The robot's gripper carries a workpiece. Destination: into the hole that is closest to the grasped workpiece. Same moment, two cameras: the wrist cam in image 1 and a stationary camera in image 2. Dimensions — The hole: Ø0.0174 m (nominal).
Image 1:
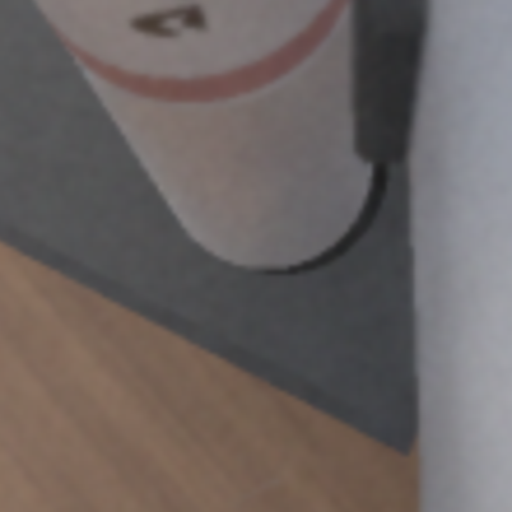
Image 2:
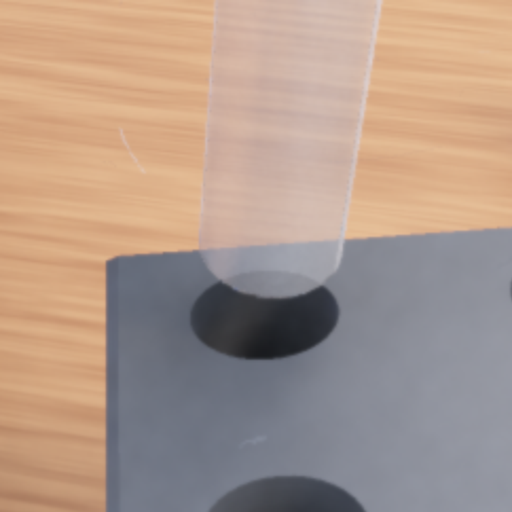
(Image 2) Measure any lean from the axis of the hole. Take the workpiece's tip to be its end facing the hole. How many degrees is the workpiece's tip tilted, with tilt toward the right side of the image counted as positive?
-7°
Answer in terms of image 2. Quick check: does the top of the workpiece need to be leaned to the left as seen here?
Yes.
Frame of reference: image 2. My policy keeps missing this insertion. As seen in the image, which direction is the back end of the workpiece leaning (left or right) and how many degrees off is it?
Right, 7 degrees
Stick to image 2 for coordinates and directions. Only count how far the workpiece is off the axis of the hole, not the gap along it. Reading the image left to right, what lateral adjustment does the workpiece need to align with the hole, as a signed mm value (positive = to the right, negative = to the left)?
-1 mm
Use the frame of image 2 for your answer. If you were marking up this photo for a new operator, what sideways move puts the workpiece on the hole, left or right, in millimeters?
Left, 1 mm
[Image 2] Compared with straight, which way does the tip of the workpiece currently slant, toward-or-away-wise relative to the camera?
Away from the camera
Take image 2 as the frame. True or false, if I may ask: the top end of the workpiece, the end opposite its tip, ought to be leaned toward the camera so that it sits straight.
False
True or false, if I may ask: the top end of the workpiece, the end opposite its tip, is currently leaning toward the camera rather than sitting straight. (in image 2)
True
